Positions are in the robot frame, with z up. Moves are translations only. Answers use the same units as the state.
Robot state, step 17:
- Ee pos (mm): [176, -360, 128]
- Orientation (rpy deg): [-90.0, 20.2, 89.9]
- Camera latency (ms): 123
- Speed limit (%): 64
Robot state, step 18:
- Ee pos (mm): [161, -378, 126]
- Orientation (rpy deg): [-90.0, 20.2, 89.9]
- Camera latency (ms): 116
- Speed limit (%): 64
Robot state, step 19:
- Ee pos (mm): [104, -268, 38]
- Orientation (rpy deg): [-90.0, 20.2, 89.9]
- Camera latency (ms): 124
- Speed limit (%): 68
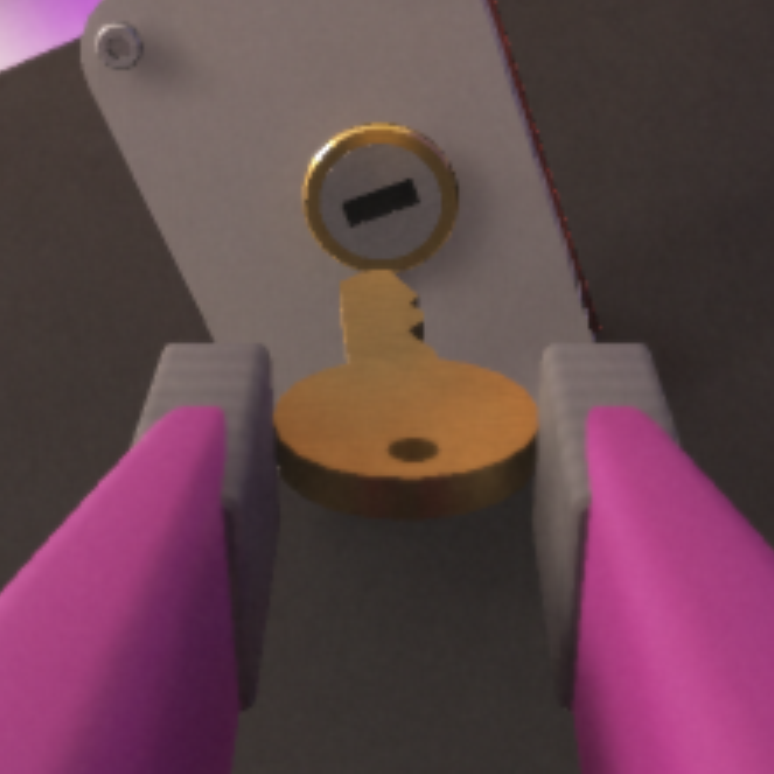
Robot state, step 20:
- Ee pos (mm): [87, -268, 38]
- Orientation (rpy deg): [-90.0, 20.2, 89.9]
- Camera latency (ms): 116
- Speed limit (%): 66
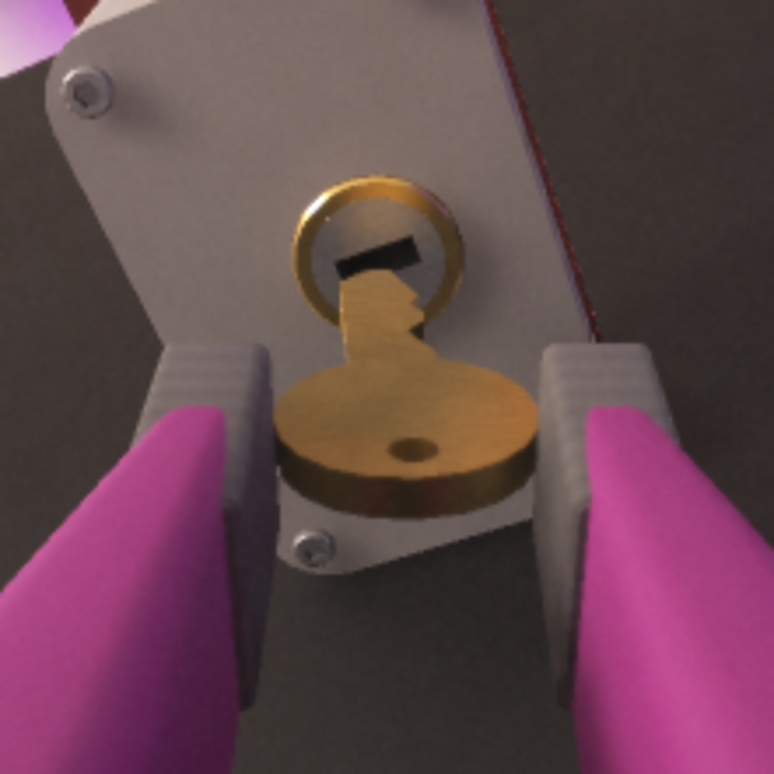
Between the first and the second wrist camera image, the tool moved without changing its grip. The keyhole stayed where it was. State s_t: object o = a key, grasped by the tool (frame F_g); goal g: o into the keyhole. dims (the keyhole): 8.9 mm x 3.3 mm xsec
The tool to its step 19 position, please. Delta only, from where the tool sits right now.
[17, 0, 0]
